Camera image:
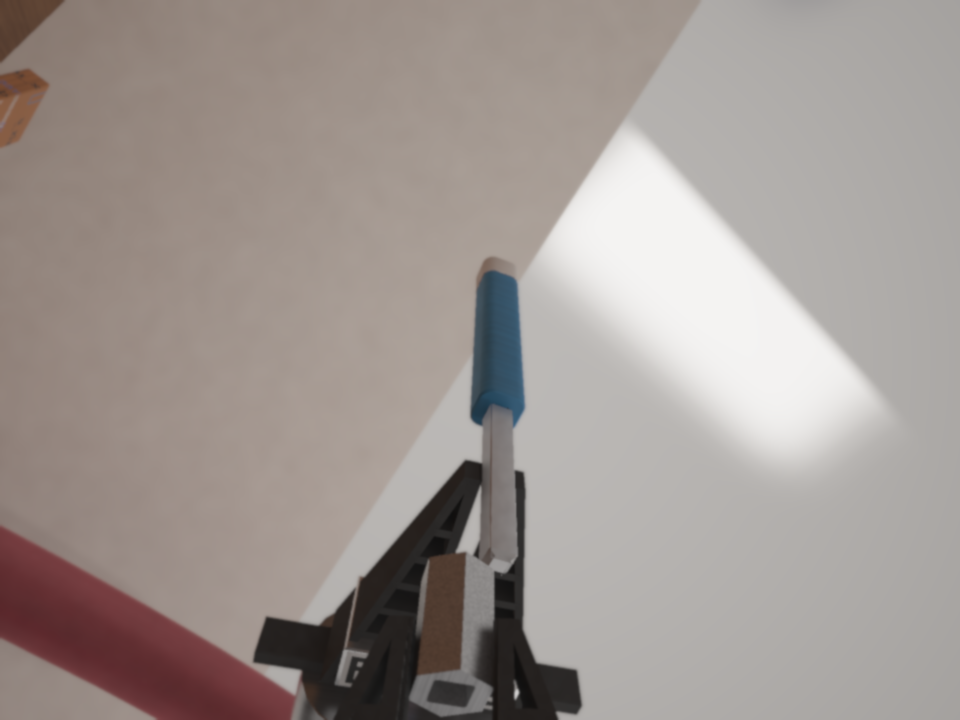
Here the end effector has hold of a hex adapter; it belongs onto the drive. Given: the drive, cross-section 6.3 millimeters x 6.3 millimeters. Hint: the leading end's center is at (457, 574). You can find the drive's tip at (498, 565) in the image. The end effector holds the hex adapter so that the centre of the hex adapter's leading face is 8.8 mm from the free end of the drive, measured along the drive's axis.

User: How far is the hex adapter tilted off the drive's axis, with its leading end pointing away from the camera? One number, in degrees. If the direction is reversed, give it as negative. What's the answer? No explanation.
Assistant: 0
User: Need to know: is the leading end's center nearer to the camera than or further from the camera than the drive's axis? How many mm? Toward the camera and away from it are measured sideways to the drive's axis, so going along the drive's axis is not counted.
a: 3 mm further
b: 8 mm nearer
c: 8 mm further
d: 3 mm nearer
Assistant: b
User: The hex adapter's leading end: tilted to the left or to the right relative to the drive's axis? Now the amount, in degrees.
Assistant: 0 degrees
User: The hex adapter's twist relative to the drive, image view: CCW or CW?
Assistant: CCW
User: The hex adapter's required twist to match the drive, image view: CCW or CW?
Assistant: CW
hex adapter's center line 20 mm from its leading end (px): (451, 675)
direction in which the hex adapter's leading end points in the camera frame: [0.02, -0.56, 0.83]
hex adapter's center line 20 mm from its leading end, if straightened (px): (451, 675)
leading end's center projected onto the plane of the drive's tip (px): (459, 537)
